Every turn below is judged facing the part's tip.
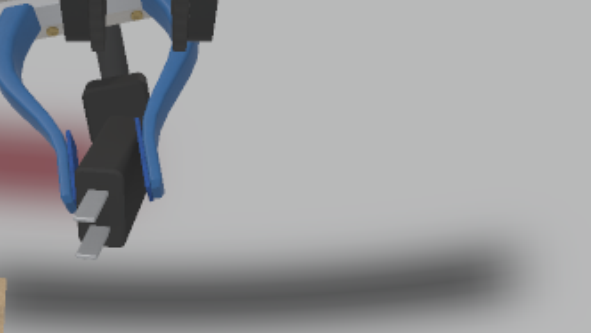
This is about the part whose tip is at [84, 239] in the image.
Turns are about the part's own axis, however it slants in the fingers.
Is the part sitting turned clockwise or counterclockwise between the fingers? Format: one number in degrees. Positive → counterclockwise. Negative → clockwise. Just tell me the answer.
-9
